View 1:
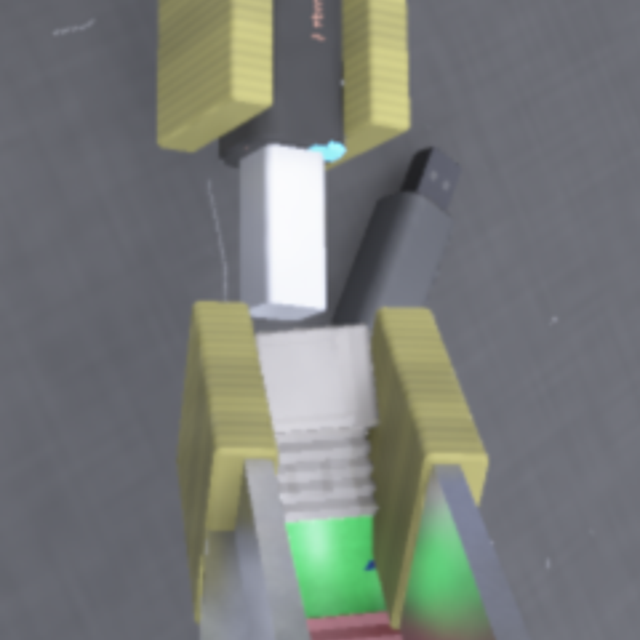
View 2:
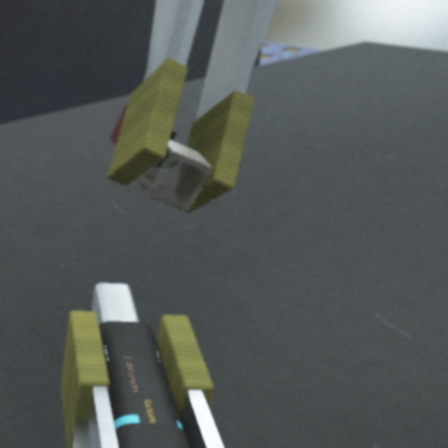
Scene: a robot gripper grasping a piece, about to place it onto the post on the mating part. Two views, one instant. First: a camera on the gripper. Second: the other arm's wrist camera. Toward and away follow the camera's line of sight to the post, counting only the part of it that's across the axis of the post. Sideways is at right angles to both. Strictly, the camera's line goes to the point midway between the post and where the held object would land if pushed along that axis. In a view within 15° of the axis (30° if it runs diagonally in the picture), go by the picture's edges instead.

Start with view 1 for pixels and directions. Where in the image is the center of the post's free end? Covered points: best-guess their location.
(282, 311)
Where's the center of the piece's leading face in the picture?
(298, 336)
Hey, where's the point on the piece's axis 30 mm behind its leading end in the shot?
(327, 595)
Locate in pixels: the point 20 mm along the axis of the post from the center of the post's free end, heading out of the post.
(283, 453)
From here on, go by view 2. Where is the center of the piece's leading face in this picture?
(180, 182)
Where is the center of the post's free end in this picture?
(110, 299)
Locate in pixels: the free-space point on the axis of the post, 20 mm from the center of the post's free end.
(102, 264)
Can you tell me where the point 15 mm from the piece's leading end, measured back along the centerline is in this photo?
(163, 161)
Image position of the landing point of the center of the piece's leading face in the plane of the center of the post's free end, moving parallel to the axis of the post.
(188, 198)
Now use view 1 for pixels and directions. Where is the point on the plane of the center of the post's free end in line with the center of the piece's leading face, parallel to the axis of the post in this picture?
(297, 250)
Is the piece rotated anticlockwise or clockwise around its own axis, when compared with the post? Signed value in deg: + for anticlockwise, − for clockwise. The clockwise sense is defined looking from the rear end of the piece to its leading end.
20
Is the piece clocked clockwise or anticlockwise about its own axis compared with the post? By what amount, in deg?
Anticlockwise, 20°
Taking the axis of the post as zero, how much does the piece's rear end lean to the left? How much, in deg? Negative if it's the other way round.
-6
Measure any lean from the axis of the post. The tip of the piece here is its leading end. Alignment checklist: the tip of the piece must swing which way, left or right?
right
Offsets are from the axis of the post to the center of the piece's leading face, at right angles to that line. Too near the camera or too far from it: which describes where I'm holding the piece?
Too near the camera.
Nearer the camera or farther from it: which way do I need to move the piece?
Farther from it.
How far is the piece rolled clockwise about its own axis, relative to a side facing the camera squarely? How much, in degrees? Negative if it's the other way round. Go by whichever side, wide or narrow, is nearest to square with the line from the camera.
11
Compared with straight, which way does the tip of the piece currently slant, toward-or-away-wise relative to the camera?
Toward the camera
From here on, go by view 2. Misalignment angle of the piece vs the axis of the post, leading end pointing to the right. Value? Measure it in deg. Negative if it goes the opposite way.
7
